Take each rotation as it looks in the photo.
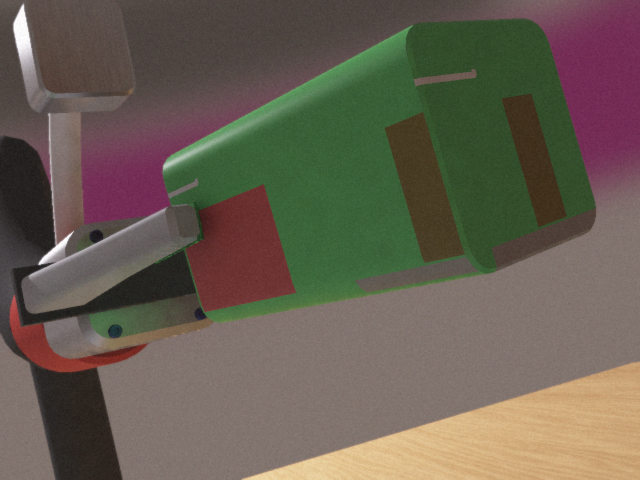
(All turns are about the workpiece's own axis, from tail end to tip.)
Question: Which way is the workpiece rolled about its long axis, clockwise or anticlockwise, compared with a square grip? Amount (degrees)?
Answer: anticlockwise, 6.0°
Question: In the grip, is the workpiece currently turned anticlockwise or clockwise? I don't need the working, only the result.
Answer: anticlockwise
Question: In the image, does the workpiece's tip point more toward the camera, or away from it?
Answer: toward
